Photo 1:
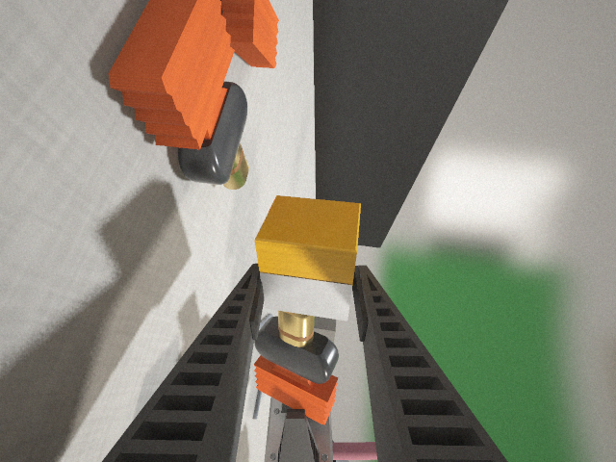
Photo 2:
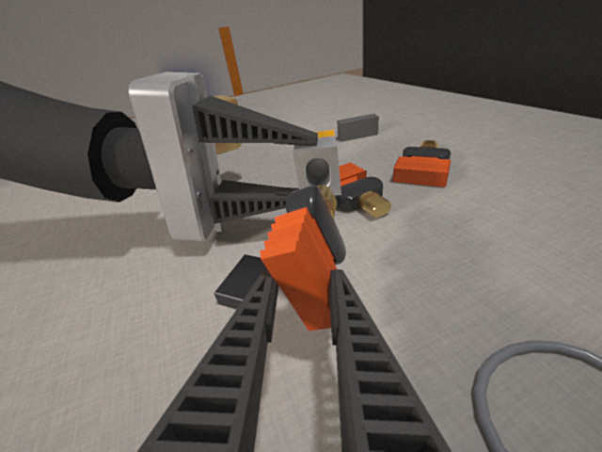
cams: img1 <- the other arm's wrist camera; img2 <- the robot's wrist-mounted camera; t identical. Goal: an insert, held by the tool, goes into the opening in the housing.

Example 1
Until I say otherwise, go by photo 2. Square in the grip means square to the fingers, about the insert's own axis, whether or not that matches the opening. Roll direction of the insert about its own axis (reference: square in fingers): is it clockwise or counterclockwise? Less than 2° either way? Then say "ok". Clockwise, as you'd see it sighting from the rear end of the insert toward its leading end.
counterclockwise
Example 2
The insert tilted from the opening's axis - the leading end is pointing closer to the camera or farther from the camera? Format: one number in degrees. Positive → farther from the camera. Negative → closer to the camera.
-1
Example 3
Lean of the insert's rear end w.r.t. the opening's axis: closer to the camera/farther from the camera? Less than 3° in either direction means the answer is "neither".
neither
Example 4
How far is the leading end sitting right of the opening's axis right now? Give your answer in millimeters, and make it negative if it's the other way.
3.5
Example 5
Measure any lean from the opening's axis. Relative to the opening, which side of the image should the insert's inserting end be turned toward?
Left
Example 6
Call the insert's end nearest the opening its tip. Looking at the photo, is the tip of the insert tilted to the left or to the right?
To the right.
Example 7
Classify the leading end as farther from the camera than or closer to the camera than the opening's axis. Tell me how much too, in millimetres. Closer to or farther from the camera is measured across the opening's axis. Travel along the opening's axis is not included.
farther, 8.7 mm
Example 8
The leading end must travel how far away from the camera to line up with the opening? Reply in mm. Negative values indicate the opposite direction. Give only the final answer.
-8.7
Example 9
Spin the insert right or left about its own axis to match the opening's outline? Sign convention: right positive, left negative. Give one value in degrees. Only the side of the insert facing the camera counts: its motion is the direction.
16
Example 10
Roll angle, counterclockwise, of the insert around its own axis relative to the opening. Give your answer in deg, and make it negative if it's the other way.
16
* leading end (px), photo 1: (296,306)
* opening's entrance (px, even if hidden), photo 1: (311,288)
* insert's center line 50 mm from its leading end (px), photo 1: (295,362)
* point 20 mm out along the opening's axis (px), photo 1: (311,312)
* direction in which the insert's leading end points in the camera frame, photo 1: [0.03, -0.85, -0.52]
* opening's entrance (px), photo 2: (318,174)
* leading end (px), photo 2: (324,197)
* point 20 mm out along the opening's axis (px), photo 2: (318,186)
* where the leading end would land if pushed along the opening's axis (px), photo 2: (323,184)
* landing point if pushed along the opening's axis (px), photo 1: (295,281)
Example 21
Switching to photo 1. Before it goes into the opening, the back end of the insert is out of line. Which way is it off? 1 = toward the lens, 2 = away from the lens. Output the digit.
1
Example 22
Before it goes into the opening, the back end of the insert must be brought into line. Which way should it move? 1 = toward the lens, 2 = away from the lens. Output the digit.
2
